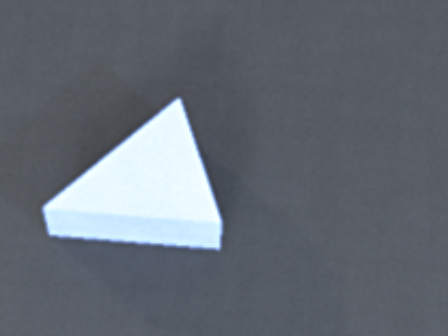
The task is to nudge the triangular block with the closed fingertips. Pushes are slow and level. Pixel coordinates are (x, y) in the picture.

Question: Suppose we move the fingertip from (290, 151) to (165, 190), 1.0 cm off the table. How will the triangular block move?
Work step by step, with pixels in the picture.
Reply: In the picture, it goes mostly left.
The center of mass is at (148, 190). Projected to the push's height, it's at (149, 194).
The push's line passes through the center of mass.
Pushing left, through the center of mass, slides it with almost no turn.
Answer: It slides along with almost no turn.
